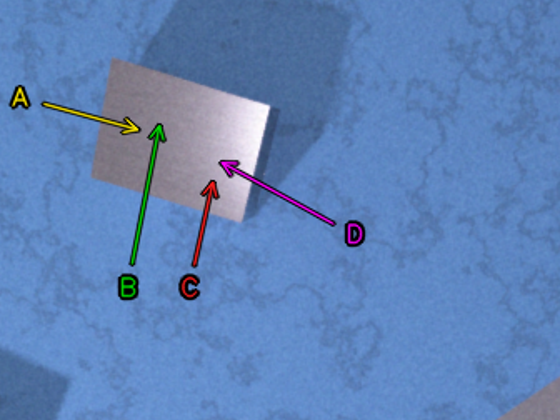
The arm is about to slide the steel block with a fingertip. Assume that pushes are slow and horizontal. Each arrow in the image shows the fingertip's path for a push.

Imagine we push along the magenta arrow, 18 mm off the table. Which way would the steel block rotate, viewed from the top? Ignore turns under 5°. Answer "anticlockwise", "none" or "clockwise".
none
